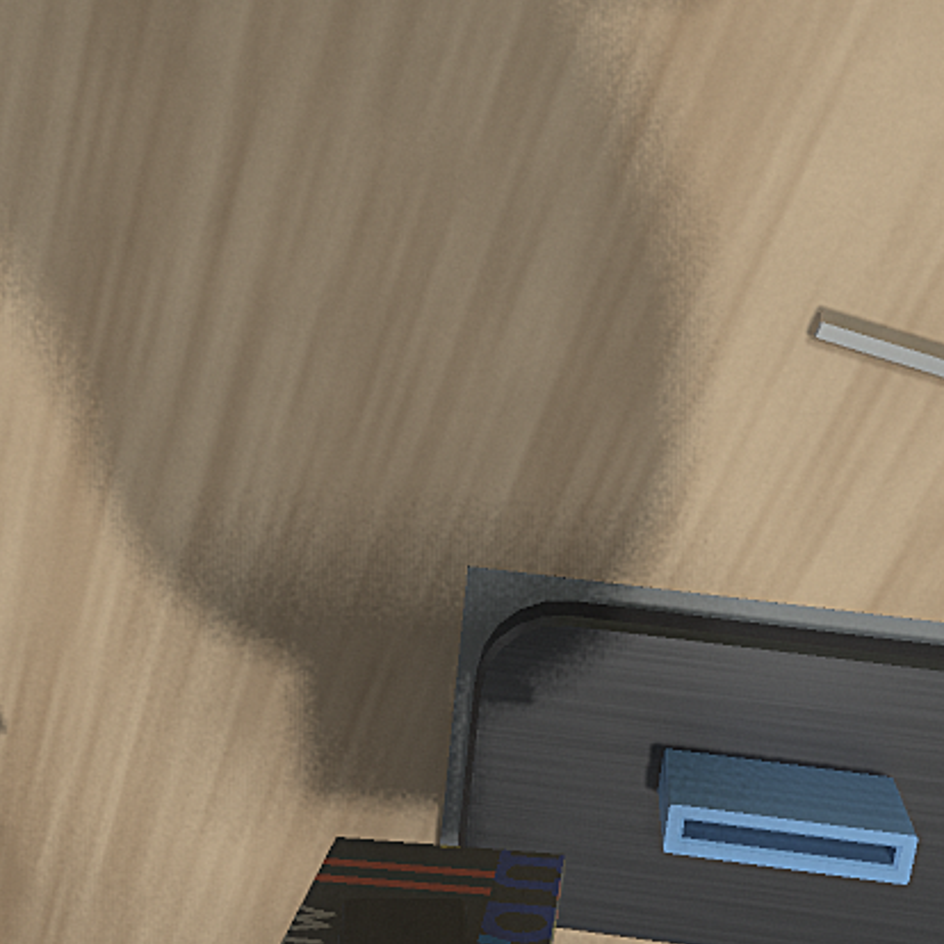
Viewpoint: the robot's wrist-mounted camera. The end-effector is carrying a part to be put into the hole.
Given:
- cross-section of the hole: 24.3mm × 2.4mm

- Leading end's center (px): (449, 853)
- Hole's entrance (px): (788, 844)
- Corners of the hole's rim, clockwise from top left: (685, 821), (897, 849), (893, 867), (682, 839)
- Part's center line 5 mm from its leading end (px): (441, 876)
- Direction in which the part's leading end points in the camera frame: [0.17, -0.21, 0.96]
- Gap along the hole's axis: 20 mm
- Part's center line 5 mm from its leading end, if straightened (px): (444, 880)

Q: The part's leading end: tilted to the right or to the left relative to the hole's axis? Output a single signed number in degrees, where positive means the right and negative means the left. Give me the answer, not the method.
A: +3

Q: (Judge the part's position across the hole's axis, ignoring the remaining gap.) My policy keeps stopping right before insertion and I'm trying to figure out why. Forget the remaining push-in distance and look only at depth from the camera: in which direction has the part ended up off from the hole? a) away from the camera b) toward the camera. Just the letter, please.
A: b

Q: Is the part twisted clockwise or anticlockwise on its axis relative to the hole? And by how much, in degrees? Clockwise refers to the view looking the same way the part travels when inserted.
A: 6° anticlockwise

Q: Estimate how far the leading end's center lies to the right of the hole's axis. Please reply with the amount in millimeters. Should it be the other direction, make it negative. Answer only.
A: -37

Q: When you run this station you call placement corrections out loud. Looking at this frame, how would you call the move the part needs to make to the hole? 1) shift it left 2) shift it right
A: 2

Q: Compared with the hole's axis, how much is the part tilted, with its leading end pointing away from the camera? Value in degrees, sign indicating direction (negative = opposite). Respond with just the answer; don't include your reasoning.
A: +5

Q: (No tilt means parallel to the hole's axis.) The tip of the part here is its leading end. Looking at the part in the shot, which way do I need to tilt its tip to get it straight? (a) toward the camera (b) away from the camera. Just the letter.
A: a
